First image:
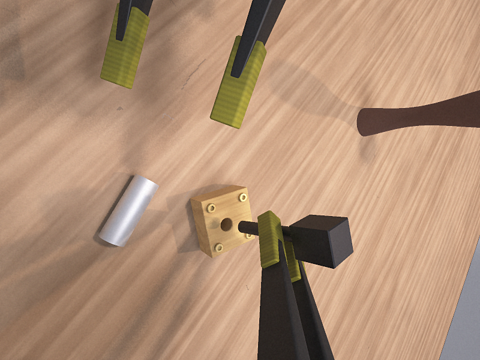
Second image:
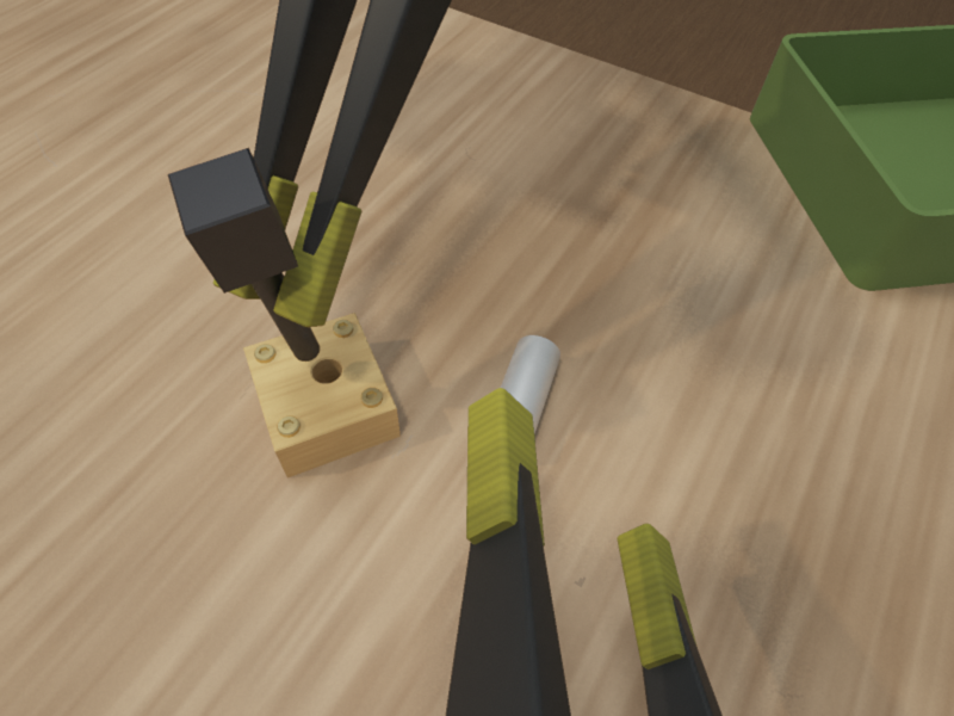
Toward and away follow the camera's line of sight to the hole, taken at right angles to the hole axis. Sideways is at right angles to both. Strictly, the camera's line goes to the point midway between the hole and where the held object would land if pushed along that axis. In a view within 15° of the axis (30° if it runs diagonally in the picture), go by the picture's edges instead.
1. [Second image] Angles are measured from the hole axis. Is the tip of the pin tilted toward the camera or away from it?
away
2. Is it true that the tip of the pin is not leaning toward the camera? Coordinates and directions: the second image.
Yes
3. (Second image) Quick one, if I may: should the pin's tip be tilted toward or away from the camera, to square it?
Toward
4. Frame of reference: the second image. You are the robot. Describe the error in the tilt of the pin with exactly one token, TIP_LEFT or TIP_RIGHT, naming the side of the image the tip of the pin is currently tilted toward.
TIP_RIGHT
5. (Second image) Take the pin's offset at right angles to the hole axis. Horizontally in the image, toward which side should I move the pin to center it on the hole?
The right.
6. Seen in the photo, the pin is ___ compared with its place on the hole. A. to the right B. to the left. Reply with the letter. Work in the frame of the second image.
B
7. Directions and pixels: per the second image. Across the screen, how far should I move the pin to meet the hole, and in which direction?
3.7 mm to the right
